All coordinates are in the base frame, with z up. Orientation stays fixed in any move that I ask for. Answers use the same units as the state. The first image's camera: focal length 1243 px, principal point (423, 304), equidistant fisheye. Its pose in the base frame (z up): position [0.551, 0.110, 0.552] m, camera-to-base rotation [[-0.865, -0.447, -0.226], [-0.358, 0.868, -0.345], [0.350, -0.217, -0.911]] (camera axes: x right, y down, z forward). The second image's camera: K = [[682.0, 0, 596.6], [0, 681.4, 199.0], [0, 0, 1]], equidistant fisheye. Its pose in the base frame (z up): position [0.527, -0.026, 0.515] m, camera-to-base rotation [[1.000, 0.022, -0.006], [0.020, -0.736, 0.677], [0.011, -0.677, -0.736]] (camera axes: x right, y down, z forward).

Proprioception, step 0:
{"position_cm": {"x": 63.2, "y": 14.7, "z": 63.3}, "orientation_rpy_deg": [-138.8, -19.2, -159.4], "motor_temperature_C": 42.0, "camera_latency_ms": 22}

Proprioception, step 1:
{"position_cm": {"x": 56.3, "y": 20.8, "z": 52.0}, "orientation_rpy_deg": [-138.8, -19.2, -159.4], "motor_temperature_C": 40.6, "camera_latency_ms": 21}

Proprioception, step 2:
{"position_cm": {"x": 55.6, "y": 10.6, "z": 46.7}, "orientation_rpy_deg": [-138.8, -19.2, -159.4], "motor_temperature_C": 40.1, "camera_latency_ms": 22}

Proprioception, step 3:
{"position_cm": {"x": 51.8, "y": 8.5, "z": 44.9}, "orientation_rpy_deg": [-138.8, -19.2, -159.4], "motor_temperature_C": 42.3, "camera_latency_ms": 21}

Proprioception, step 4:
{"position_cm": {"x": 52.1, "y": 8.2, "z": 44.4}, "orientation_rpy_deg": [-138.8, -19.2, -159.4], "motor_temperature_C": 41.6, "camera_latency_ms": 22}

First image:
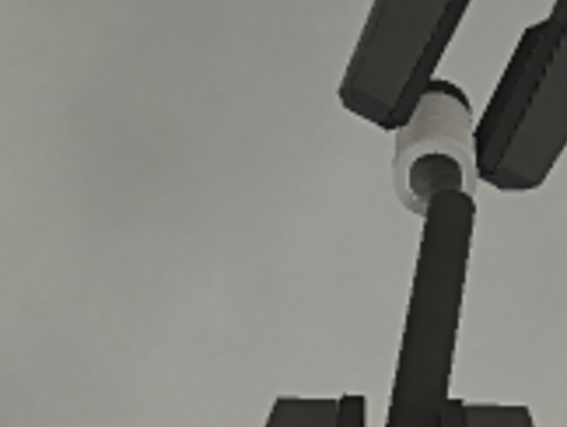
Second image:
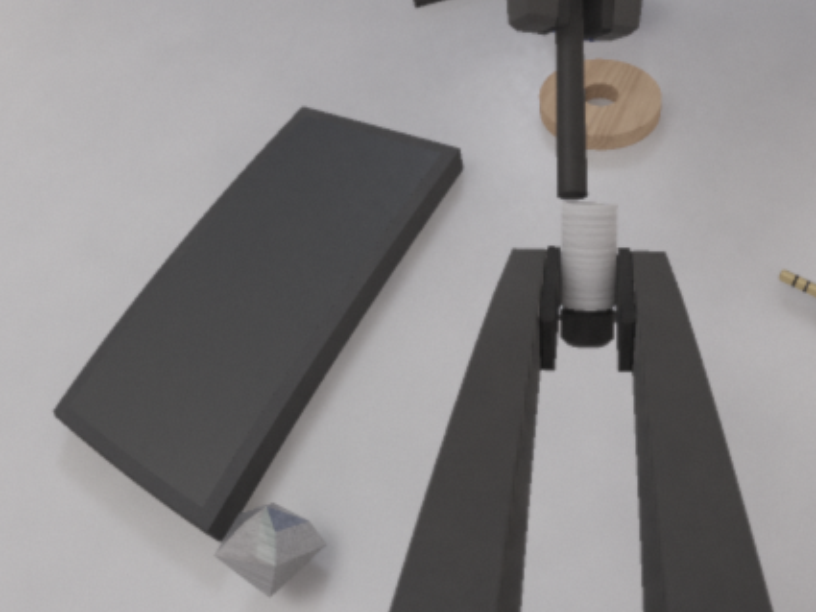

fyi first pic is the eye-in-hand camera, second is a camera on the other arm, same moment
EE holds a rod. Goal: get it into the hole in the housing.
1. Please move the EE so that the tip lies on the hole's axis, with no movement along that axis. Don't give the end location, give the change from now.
{"x": 0.3, "y": -0.1, "z": 0.1}
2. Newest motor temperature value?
41.6 C
